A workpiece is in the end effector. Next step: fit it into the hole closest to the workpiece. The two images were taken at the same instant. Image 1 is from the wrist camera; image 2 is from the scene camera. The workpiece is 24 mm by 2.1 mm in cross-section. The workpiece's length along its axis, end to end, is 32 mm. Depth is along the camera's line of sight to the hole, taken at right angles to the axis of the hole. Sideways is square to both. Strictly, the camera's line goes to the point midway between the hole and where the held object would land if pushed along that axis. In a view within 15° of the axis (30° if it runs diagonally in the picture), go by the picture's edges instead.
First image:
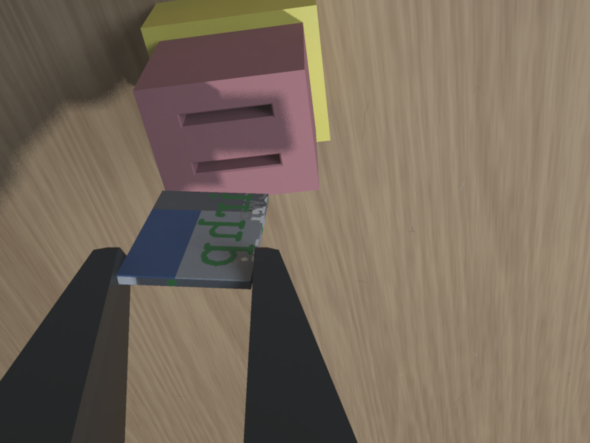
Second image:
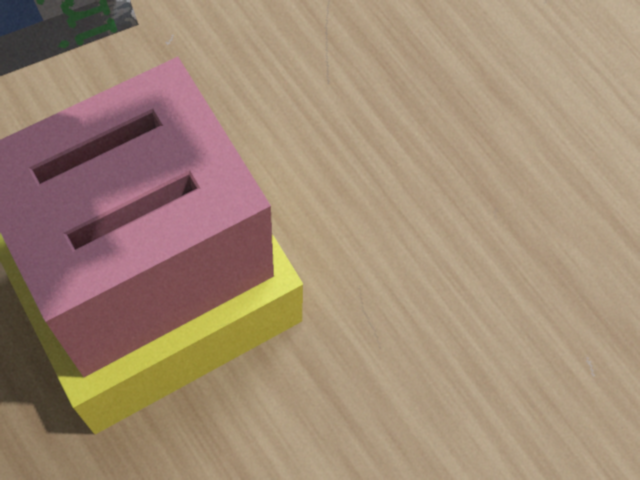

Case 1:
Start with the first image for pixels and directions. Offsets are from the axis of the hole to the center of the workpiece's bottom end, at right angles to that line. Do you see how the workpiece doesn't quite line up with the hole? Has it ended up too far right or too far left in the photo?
It's ended up too far right.

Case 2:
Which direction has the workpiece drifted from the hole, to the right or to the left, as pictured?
It has drifted to the right.

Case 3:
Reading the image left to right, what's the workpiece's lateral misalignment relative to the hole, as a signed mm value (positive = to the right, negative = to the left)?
+1 mm

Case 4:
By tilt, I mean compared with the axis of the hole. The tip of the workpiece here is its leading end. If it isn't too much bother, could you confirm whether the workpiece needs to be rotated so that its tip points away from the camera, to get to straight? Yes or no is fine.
No

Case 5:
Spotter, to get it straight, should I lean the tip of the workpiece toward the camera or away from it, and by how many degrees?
Toward the camera, 5.2°

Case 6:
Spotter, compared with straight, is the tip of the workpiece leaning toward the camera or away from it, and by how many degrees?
Away from the camera, 5.2°

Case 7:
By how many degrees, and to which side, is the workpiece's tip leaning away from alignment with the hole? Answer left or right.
4.8 degrees, right

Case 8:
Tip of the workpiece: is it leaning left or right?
Right.

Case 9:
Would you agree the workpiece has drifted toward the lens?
No

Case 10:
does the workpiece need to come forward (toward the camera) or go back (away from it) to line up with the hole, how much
forward, 1 mm

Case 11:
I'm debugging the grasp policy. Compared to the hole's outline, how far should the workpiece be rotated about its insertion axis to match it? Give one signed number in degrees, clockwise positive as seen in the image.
-7.4°
